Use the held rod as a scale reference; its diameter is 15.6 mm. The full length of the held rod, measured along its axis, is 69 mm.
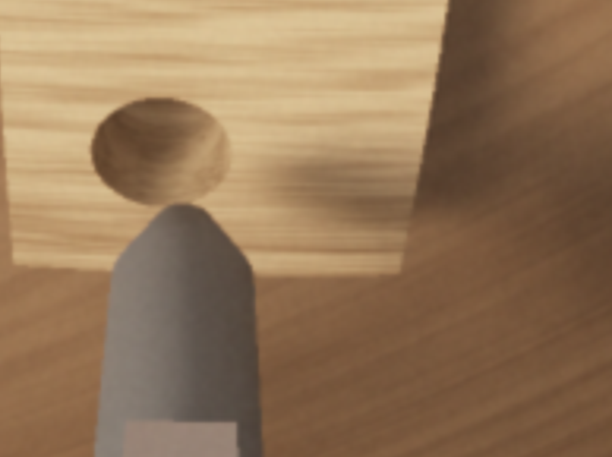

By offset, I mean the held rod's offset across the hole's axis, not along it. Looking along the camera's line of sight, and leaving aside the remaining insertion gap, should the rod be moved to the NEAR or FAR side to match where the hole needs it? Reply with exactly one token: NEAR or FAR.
FAR
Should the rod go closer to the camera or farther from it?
Farther
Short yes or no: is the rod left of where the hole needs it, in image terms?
No
